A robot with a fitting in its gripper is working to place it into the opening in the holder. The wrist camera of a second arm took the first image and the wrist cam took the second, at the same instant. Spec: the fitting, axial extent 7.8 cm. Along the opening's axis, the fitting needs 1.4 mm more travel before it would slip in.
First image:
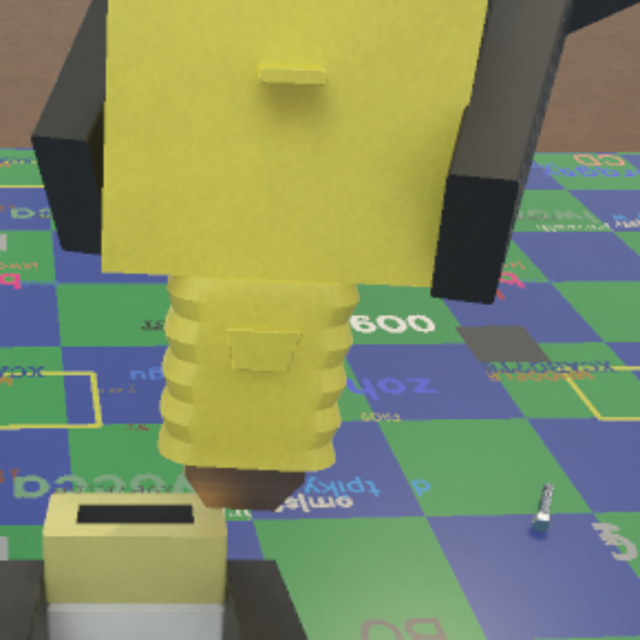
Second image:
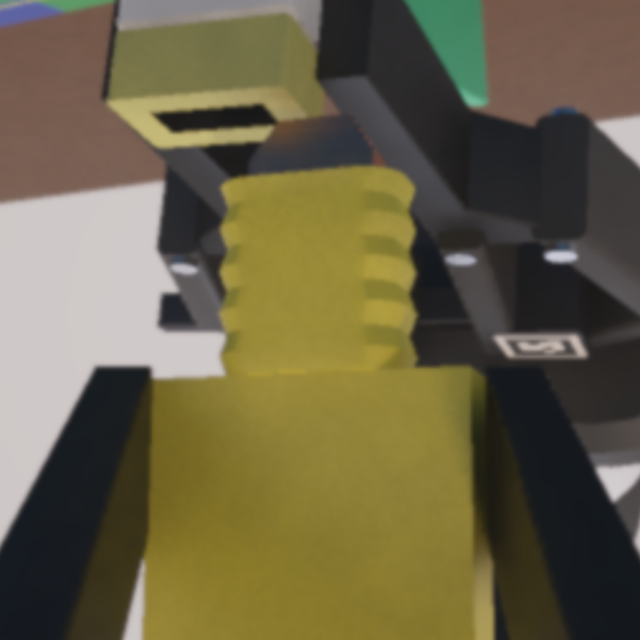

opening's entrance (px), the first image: [135, 513]
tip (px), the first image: [239, 503]
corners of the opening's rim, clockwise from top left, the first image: [78, 504], [192, 504], [194, 523], [75, 523]
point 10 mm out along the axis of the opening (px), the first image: [135, 434]
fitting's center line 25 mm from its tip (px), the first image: [260, 298]
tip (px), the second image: [318, 121]
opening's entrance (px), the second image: [215, 119]
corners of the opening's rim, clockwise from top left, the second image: [148, 112], [263, 103], [282, 125], [171, 133]
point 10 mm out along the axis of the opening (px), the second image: [207, 201]
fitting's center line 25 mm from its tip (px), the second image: [317, 346]
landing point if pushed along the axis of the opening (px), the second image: [319, 110]
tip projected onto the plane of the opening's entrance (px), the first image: [239, 513]

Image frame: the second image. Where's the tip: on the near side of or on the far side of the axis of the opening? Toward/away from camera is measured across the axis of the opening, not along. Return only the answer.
near side

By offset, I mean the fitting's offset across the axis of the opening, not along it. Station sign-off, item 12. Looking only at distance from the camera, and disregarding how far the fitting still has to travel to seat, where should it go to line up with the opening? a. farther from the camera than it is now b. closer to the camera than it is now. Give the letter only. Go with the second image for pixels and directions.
a

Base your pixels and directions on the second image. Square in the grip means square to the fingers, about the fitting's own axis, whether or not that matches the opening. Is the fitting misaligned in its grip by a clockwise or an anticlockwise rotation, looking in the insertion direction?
Anticlockwise

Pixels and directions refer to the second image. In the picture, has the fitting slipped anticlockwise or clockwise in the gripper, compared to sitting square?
anticlockwise

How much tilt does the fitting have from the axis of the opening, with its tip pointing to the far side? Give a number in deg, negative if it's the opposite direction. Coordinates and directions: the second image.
-3.7

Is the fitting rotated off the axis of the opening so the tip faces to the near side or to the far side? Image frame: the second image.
near side

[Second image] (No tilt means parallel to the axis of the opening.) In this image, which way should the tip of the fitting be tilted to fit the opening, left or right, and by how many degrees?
Right, 4.3 degrees

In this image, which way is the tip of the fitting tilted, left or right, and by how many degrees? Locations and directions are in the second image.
Left, 4.3 degrees
